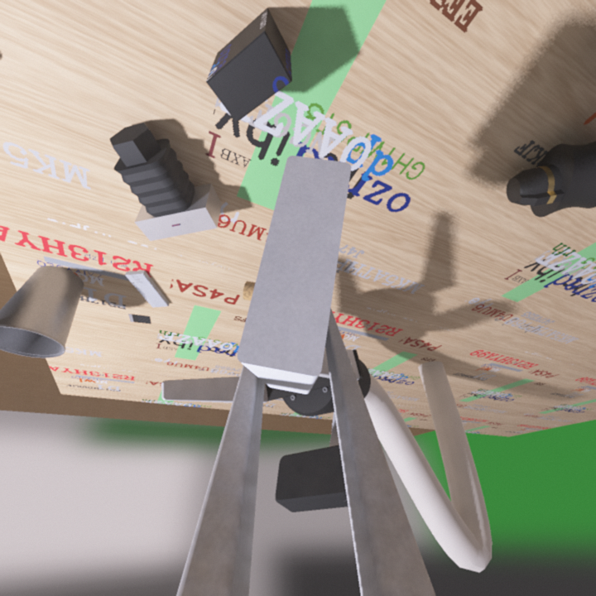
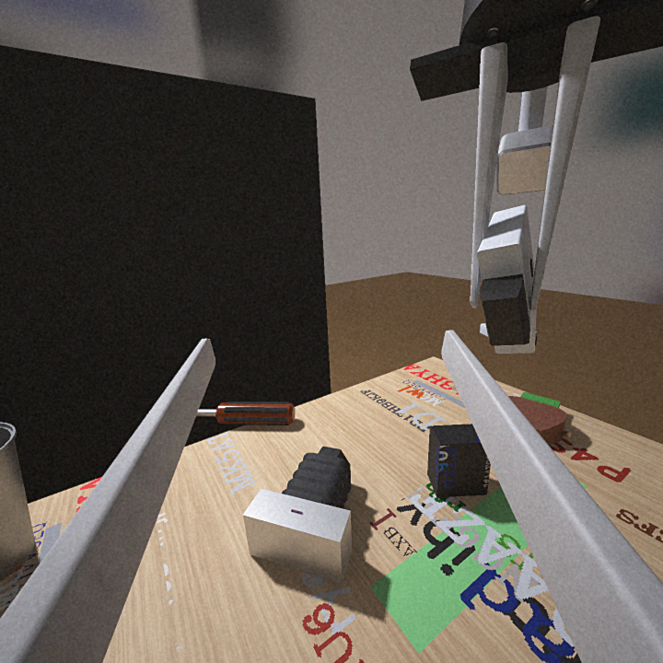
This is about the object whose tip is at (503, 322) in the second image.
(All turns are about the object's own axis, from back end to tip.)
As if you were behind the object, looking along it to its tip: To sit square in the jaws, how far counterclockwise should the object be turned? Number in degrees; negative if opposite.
12
